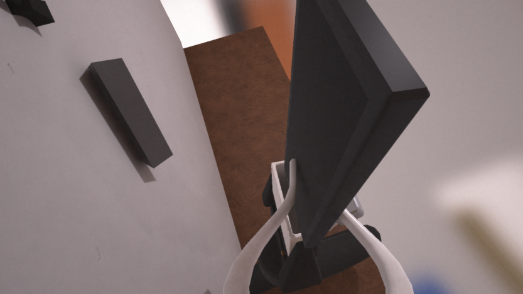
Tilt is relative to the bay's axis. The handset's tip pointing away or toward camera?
away
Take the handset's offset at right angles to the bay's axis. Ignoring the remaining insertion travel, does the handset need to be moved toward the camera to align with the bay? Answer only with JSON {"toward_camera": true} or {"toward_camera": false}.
{"toward_camera": false}
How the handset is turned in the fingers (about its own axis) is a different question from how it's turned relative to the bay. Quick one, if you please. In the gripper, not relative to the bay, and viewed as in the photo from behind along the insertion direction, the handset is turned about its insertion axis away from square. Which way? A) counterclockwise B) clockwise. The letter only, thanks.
A
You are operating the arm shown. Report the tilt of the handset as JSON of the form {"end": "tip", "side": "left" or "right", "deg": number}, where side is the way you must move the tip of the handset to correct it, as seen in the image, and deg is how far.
{"end": "tip", "side": "right", "deg": 2}
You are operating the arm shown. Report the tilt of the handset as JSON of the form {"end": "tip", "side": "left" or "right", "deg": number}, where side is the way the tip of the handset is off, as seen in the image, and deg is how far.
{"end": "tip", "side": "left", "deg": 2}
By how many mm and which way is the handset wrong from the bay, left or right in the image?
7.6 mm right
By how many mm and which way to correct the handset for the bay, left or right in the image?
7.6 mm left
